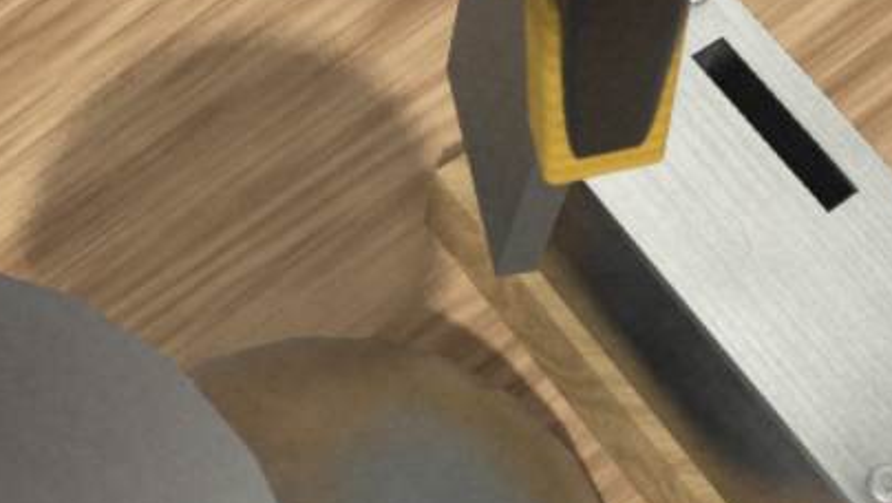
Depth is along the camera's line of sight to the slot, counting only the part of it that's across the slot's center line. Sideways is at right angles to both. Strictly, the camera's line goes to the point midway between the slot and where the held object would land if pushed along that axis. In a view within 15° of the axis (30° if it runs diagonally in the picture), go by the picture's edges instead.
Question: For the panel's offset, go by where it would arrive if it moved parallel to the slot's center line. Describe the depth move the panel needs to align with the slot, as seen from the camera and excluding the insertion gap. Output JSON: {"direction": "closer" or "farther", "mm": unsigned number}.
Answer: {"direction": "farther", "mm": 32.8}
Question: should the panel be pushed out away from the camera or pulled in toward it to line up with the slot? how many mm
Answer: pushed out away from the camera, 32.8 mm
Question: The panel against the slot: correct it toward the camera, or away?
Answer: away
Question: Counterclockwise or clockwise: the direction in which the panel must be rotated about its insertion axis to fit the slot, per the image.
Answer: counterclockwise
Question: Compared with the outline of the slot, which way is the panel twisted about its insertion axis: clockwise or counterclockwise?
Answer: It's twisted clockwise.
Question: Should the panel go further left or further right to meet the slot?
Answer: right
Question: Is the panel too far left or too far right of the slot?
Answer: left
